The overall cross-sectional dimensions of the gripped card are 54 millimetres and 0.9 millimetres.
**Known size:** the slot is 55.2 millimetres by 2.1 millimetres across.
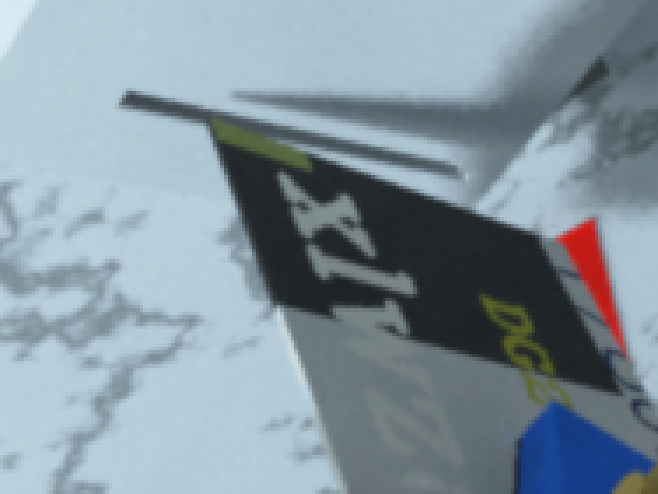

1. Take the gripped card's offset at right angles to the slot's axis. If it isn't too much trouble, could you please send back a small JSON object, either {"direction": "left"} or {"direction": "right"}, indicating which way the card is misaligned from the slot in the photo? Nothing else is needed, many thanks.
{"direction": "right"}

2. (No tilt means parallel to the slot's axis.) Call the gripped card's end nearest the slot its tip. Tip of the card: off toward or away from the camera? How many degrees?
Away, 10°

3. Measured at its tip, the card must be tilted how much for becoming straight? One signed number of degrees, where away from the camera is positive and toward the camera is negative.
-10°

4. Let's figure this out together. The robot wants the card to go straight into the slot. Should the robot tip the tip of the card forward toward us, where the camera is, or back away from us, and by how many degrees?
Forward toward us, 10 degrees.

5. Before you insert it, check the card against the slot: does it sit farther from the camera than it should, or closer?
Farther

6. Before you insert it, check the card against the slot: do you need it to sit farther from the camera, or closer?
Closer

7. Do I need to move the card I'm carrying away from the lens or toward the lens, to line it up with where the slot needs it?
I need to move it toward the lens.

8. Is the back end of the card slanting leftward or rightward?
It slants leftward.

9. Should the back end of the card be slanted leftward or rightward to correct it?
It should be slanted rightward.

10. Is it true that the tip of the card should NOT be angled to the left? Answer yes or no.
no
